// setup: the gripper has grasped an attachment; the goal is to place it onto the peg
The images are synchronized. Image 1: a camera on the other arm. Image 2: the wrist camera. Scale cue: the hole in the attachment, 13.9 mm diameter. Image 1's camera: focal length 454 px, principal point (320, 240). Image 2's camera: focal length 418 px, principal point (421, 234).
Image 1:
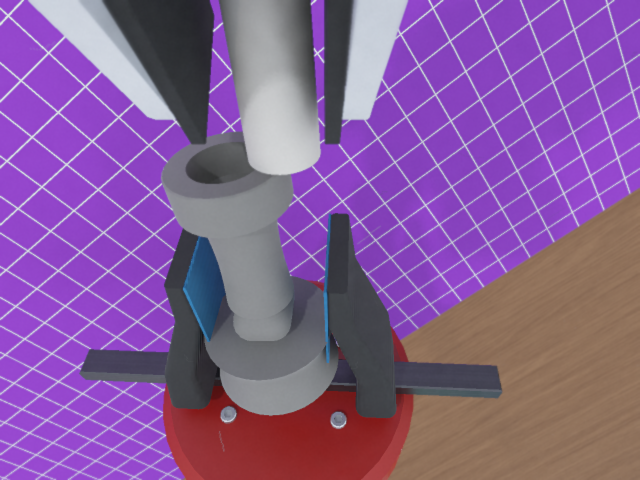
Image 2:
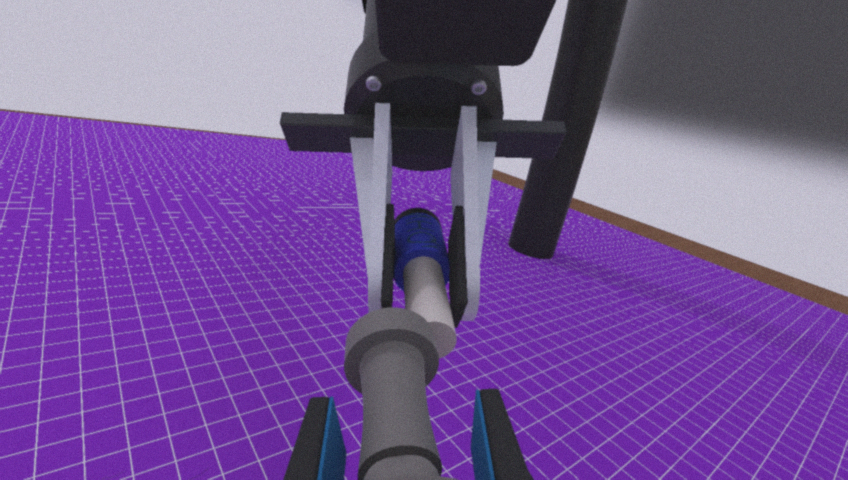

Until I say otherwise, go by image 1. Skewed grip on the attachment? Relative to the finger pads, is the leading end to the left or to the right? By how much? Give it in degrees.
Left, 5 deg
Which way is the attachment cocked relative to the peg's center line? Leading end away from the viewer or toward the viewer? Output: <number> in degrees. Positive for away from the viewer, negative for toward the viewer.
1
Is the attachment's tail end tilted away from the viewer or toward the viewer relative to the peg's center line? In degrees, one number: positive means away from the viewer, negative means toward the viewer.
-1
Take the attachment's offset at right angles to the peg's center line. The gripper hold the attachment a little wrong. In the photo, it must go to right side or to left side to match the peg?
Right side
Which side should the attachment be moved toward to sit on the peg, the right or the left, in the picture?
right
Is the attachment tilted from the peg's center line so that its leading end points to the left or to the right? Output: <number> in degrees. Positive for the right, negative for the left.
-2
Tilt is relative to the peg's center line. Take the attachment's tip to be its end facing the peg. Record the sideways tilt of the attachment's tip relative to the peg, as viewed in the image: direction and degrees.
Left, 2°
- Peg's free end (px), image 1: (284, 154)
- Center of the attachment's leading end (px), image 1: (224, 161)
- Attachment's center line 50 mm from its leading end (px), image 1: (271, 332)
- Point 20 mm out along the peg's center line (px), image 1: (294, 238)
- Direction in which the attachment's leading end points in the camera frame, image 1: [-0.10, -0.74, -0.66]
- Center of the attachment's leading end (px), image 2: (390, 342)
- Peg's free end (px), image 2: (432, 341)
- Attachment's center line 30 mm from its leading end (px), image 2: (398, 448)
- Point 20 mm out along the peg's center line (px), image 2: (440, 403)
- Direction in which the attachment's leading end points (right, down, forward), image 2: [-0.12, -0.46, 0.88]
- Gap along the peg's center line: 1 mm
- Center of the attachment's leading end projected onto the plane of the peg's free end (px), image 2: (390, 340)
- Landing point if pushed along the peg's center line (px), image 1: (223, 158)
